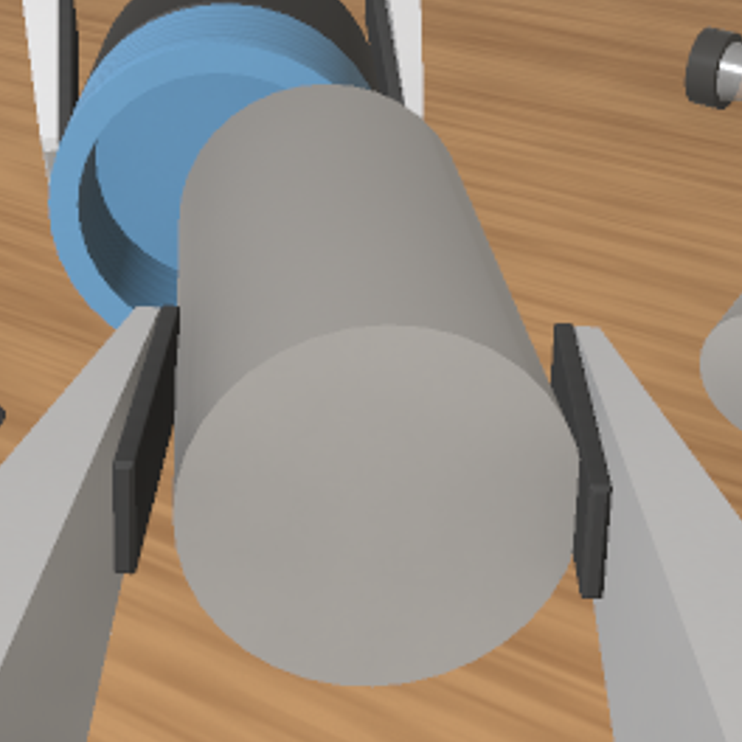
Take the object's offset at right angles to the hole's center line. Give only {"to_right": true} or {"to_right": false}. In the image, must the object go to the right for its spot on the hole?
{"to_right": false}
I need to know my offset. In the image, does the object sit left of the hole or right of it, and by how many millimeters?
Right of it, 11 mm
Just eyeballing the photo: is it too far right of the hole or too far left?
It's too far right.
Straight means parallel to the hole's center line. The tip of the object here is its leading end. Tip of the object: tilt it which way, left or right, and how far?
4.1° to the right
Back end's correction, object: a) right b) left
b
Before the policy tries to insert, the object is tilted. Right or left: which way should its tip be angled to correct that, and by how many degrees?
Right, 4.1 degrees
